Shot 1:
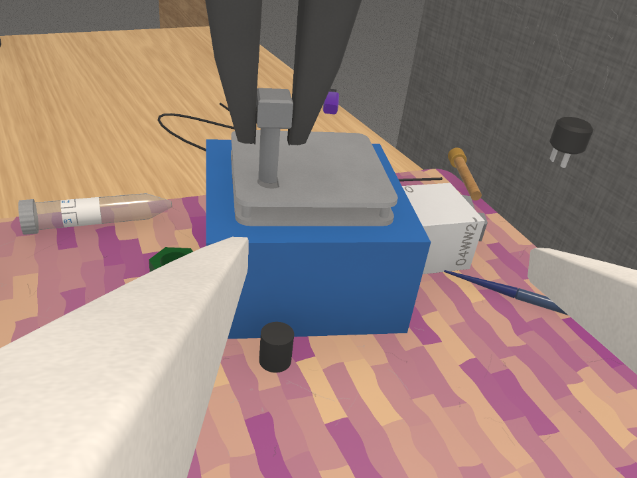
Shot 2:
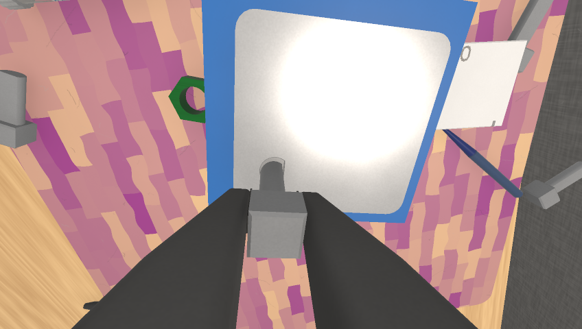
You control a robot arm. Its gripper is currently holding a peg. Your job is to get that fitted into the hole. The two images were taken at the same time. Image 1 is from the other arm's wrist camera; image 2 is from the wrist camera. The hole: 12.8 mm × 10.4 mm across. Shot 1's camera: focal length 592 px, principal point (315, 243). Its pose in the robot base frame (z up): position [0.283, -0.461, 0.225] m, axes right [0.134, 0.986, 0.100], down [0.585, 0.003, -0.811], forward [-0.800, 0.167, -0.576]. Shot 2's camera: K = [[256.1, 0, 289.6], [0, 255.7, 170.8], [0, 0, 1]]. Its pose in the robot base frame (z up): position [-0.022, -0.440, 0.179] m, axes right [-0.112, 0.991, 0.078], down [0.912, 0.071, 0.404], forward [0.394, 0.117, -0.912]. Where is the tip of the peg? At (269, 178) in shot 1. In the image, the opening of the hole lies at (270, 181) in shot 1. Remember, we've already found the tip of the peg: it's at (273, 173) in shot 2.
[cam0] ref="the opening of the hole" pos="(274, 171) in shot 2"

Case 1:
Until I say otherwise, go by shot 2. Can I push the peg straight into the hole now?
Yes. It's lined up and straight, so guide it straight in.
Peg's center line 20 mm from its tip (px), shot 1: (271, 141)
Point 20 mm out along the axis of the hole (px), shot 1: (272, 145)
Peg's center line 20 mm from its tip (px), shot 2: (274, 195)
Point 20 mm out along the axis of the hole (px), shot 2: (275, 193)
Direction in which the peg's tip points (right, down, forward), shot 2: [-0.07, -0.40, 0.91]
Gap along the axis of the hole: 2 mm
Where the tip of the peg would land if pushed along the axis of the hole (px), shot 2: (273, 171)
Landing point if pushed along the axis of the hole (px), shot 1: (269, 181)
